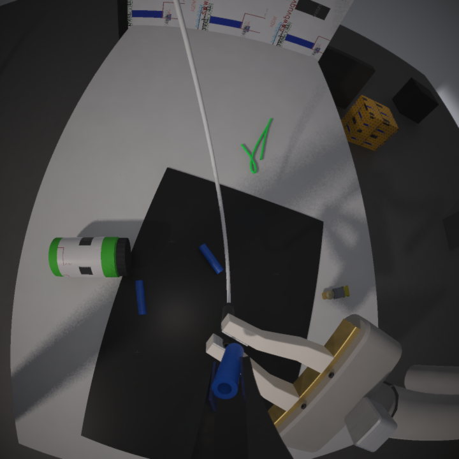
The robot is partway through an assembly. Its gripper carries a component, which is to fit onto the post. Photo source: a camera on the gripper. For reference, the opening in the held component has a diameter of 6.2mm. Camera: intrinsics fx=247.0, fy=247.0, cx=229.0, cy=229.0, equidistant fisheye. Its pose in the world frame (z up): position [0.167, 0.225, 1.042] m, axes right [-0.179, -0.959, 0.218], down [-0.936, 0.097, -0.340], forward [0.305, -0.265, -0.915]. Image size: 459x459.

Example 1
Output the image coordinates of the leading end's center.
[234, 351]
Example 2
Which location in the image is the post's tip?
[226, 345]
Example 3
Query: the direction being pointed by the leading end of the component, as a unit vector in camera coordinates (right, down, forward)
[0.11, 0.12, 0.99]
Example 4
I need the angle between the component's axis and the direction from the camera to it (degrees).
21.9°
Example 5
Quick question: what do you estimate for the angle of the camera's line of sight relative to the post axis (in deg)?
24.4°
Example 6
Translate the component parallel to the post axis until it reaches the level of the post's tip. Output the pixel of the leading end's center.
[234, 343]
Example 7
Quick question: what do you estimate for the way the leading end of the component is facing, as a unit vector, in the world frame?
[0.17, -0.35, -0.92]
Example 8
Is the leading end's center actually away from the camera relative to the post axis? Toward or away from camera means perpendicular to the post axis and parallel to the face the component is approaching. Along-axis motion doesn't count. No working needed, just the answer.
No
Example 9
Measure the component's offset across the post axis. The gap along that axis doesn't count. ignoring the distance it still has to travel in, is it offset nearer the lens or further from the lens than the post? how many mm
nearer the lens, 2 mm
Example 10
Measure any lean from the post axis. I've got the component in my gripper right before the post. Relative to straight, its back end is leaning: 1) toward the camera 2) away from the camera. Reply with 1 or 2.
1
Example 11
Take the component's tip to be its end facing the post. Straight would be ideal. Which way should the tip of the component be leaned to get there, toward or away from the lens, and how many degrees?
Toward the lens, 4.3°
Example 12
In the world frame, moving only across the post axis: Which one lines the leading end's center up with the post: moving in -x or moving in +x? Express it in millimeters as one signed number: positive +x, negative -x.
-1
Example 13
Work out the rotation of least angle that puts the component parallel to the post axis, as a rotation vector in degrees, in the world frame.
[5, -5, 3]
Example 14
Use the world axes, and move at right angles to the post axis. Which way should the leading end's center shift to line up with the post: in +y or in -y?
+y
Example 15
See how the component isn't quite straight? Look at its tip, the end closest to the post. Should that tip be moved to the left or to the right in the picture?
Left
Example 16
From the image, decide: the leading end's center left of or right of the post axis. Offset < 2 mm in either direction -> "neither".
Right
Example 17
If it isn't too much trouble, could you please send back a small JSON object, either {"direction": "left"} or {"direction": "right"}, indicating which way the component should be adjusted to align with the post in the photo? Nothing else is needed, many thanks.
{"direction": "left"}
